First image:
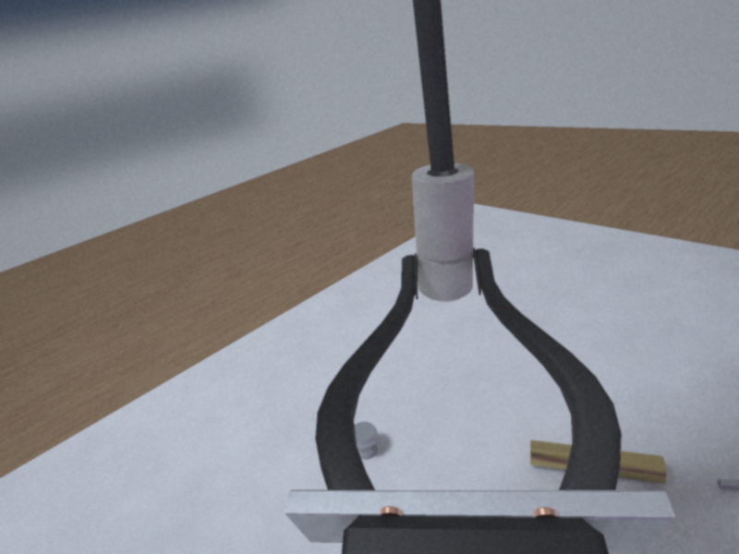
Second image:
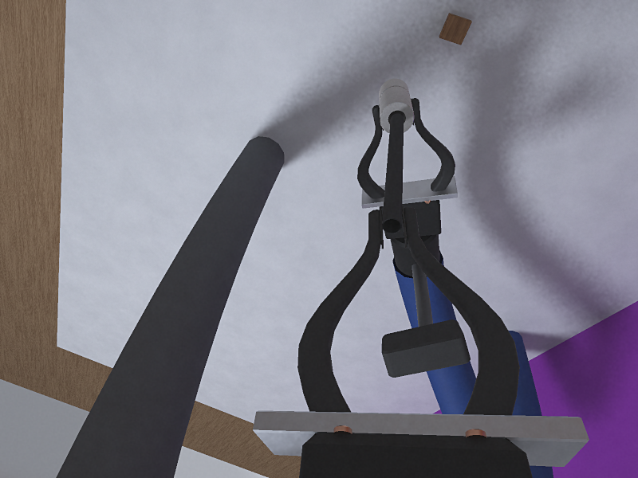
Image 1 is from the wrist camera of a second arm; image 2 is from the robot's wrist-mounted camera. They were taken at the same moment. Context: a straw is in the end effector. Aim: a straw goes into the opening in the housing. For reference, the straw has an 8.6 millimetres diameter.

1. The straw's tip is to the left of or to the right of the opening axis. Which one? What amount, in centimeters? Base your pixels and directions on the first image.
0.00 cm
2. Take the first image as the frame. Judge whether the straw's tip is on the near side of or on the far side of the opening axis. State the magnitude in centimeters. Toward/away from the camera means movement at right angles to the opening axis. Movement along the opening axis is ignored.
near side, 0.01 cm
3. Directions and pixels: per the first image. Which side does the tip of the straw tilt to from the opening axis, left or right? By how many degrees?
right, 4°
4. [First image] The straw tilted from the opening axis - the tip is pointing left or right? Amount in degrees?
right, 4°
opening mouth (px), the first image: (442,171)
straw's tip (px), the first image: (442,168)
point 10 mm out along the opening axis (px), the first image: (441,144)
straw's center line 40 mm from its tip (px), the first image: (431,46)
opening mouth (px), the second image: (396,118)
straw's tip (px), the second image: (397,119)
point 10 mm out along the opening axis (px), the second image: (397,125)
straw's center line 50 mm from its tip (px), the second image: (395,154)
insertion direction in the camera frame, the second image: [0.11, -0.63, 0.77]
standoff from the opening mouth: 0.13 cm
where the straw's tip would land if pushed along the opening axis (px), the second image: (397,119)
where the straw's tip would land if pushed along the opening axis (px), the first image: (442,171)
